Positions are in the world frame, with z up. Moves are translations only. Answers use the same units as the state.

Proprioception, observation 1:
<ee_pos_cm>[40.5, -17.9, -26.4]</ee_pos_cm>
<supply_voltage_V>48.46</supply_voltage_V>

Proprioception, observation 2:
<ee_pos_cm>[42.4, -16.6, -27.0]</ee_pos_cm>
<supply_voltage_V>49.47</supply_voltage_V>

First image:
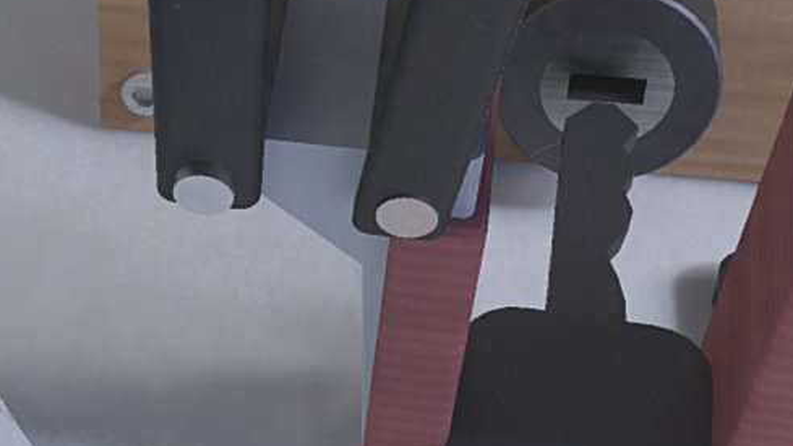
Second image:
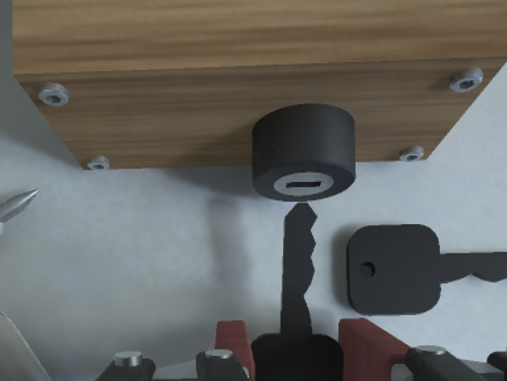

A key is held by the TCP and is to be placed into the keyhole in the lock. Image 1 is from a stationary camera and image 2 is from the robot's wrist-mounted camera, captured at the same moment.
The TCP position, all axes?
[42.4, -16.6, -27.0]
